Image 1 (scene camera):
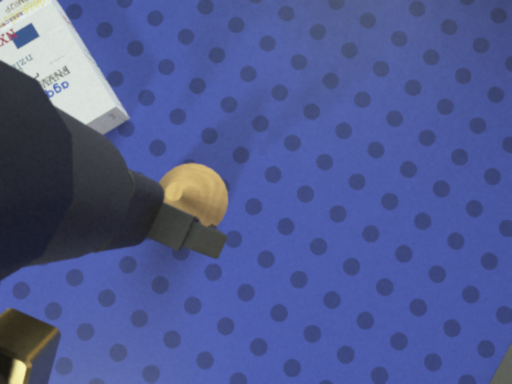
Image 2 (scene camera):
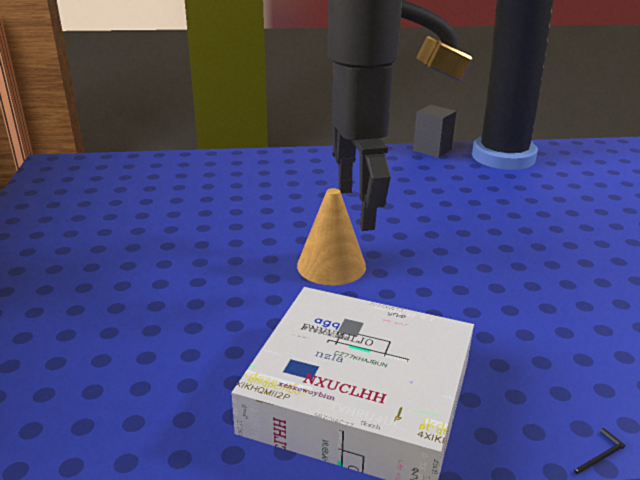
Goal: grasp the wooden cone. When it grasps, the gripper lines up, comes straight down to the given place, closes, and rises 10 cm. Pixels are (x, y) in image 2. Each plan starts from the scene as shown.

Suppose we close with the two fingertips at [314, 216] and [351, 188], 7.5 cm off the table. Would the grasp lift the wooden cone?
Yes

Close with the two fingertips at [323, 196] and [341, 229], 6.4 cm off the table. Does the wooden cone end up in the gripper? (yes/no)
yes

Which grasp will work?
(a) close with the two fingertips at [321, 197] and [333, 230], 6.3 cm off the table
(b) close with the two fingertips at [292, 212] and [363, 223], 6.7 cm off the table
(a)
